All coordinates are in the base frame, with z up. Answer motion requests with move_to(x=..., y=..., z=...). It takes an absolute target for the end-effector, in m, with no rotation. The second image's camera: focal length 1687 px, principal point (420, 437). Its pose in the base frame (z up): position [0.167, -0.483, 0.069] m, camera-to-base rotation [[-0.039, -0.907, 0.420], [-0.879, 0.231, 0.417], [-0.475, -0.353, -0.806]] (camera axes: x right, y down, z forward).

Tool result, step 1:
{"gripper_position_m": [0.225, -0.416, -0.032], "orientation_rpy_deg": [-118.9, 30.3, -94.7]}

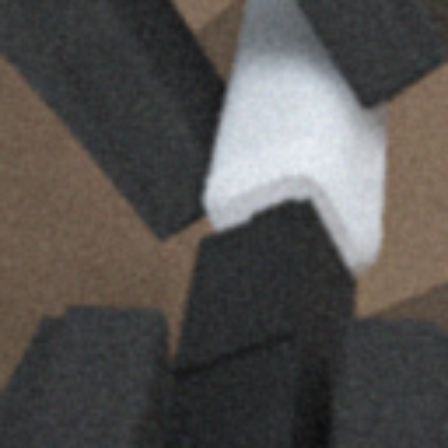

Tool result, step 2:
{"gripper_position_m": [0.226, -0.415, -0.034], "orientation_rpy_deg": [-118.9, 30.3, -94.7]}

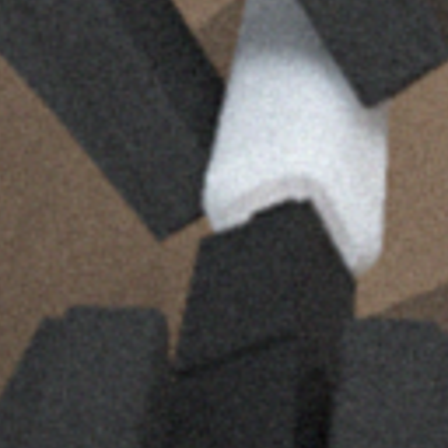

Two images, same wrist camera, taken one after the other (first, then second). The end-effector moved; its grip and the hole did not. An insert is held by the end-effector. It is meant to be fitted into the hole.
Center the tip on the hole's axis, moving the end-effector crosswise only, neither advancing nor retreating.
move_to(x=0.226, y=-0.415, z=-0.034)

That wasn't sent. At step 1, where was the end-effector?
[0.225, -0.416, -0.032]
